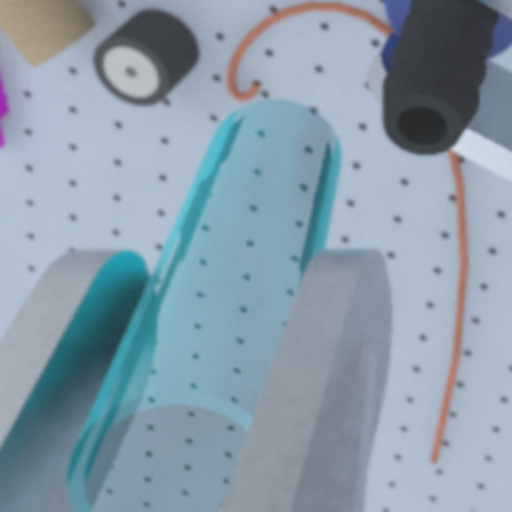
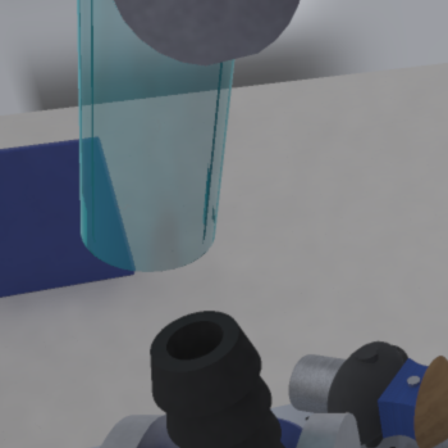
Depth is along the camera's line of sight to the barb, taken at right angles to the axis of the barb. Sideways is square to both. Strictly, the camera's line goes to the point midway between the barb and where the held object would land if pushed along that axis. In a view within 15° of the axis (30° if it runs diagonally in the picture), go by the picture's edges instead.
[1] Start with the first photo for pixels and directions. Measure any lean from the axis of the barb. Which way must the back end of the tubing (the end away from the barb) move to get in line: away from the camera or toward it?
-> Away from the camera
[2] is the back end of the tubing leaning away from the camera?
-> no
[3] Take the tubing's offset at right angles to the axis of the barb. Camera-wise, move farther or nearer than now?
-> Nearer
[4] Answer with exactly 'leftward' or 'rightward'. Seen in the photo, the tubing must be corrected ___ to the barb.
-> rightward
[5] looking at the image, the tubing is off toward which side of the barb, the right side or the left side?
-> the left side
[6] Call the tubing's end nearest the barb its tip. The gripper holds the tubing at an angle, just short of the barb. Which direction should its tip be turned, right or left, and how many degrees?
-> Right, 4 degrees
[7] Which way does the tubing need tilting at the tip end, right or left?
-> Right
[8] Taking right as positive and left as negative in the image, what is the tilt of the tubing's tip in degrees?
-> -4°
